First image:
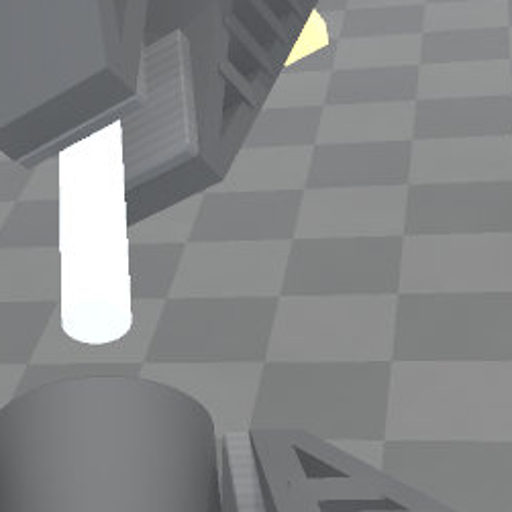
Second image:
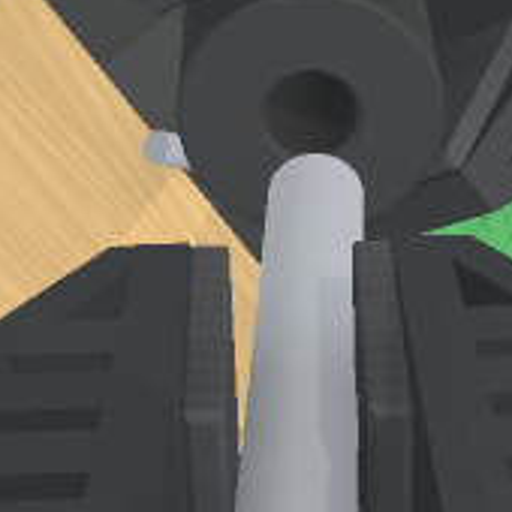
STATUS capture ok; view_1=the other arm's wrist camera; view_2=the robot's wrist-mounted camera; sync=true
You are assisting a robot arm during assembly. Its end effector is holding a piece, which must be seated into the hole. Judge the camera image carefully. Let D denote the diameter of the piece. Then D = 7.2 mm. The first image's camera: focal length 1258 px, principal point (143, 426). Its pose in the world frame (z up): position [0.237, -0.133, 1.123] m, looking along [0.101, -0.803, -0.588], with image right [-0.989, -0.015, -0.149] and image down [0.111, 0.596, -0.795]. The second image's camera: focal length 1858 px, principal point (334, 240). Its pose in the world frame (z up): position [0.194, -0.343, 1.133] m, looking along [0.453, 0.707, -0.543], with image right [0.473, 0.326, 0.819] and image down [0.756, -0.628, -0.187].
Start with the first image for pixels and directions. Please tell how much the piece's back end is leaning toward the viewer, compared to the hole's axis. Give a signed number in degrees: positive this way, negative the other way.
-4
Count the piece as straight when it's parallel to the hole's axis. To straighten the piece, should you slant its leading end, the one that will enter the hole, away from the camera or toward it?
away
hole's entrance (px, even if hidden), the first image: (101, 433)
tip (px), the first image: (96, 322)
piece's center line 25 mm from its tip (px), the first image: (90, 150)
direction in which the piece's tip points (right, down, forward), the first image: [0.05, 0.83, -0.56]
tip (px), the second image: (315, 194)
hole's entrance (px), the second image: (311, 117)
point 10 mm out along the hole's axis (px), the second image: (314, 175)
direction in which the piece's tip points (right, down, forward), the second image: [0.02, -0.54, 0.84]
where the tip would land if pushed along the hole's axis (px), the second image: (311, 118)
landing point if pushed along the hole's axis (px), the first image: (100, 433)
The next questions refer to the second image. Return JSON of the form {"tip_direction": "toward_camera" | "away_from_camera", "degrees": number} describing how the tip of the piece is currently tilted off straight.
{"tip_direction": "toward_camera", "degrees": 3}
